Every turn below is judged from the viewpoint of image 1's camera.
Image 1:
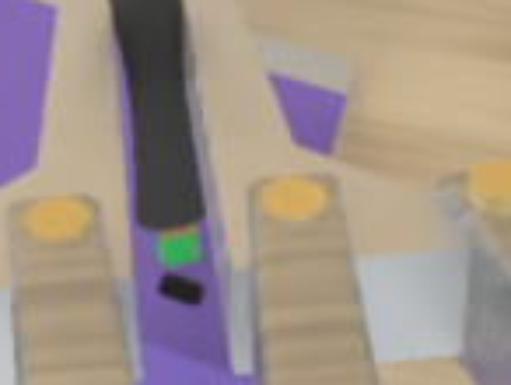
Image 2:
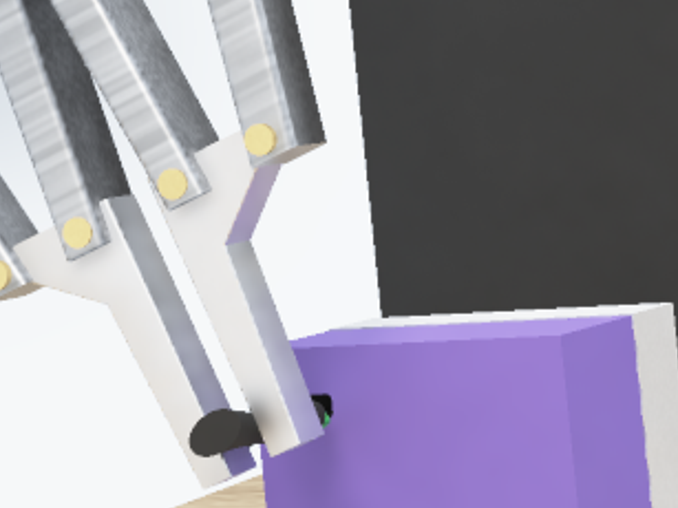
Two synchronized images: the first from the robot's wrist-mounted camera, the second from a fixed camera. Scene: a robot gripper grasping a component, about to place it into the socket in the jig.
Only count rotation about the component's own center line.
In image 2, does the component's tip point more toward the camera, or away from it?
away
